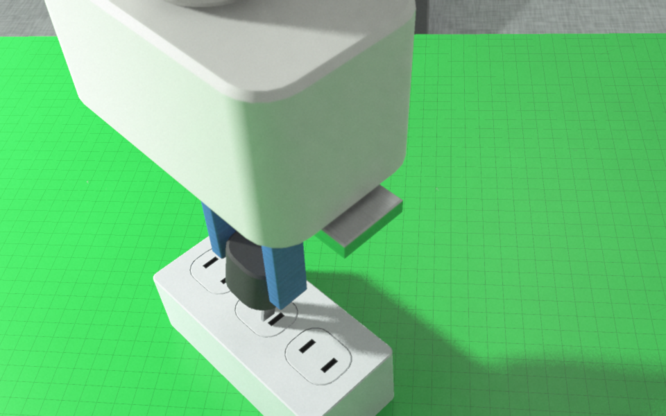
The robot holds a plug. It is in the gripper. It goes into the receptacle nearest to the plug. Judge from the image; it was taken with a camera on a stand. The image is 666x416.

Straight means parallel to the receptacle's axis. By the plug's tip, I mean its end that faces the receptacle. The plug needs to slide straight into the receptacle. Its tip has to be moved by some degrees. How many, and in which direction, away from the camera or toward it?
5 degrees, toward the camera.
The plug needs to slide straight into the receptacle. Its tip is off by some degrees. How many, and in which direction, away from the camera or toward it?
5 degrees, away from the camera.
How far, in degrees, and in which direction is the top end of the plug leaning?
10° to the right
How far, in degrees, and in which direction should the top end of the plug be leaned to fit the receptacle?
10° to the left
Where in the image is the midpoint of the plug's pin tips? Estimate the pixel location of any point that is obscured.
[257, 307]
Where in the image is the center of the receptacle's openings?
[266, 310]
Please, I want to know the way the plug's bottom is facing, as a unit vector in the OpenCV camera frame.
[-0.11, 0.66, 0.74]
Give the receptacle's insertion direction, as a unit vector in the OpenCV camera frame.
[0.08, 0.69, 0.72]
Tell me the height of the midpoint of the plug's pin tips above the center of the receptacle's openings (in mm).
2.8 mm
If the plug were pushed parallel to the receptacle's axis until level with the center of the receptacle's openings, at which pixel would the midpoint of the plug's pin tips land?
[258, 311]
